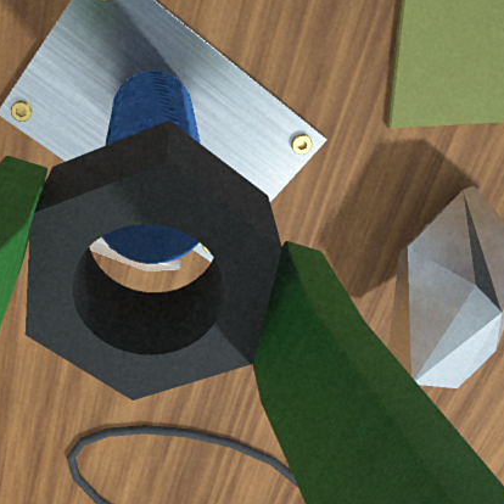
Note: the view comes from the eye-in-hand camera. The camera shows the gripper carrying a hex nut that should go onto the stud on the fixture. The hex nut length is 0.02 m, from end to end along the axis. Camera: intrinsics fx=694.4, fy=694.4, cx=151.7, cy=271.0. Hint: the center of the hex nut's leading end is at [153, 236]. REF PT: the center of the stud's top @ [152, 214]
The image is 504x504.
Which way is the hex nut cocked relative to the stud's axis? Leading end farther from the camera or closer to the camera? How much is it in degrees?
closer, 1°

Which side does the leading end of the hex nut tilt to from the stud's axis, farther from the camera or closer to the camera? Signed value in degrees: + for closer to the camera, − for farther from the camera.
+1

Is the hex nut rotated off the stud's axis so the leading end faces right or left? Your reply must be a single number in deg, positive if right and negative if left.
+2

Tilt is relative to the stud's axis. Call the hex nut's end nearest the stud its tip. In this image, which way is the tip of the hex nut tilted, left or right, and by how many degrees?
Right, 2 degrees

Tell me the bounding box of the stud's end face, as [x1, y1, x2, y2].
[97, 161, 207, 262]

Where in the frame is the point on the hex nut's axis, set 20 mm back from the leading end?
[148, 291]

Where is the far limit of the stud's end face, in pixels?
[152, 262]

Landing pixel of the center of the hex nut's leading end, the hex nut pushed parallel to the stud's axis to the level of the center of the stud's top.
[152, 214]
